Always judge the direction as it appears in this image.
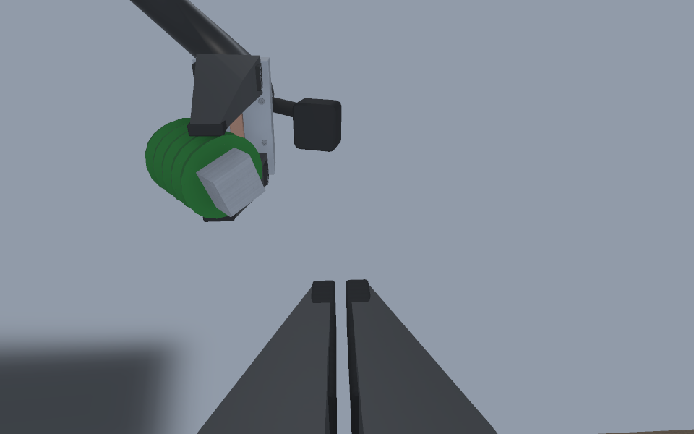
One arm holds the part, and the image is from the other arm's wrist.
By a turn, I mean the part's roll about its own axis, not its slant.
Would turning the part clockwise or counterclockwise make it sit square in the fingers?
clockwise
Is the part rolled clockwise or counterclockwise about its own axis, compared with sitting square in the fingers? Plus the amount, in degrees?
19° counterclockwise
